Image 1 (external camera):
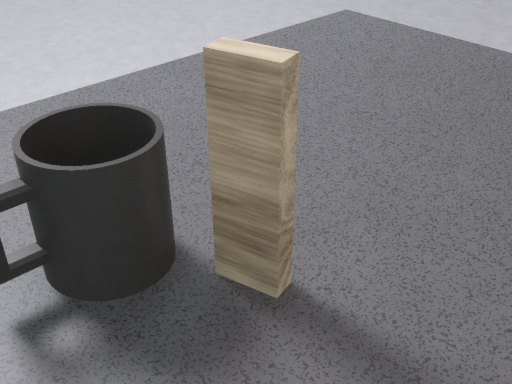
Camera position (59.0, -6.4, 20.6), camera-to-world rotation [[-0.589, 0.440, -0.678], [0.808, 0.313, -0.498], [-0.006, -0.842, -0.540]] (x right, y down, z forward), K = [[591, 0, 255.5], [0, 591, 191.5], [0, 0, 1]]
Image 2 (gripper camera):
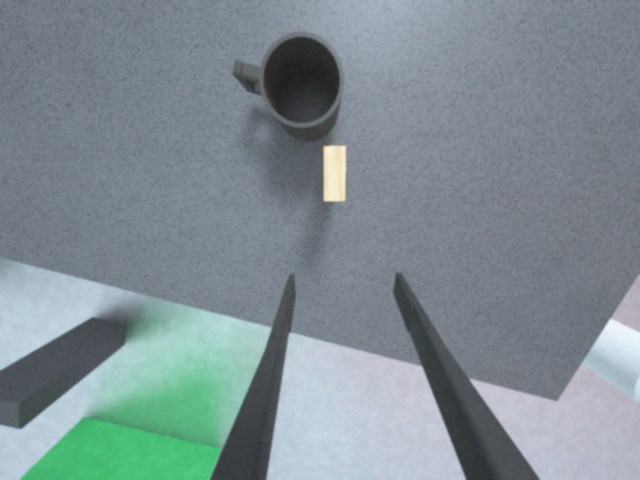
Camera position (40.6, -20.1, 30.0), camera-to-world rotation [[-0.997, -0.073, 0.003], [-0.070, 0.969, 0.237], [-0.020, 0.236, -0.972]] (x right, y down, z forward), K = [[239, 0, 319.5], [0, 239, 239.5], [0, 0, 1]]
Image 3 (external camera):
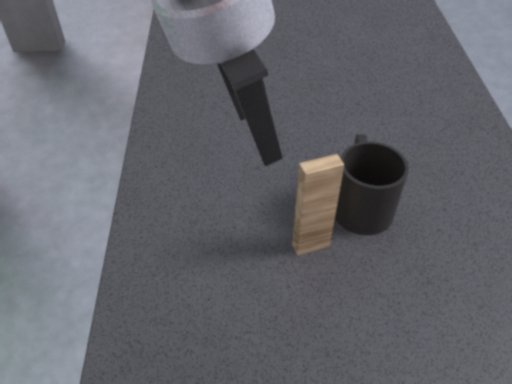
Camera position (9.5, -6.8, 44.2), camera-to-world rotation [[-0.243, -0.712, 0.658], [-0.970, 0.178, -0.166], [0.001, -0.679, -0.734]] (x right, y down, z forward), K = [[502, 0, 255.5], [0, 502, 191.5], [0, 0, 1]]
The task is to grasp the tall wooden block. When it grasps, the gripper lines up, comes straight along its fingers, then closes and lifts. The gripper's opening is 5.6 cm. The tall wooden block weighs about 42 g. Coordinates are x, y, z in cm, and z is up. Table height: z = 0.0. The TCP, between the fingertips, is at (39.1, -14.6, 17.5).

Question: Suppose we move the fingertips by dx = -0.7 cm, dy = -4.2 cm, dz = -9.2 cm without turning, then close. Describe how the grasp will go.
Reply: It's held firmly, and lifts cleanly.
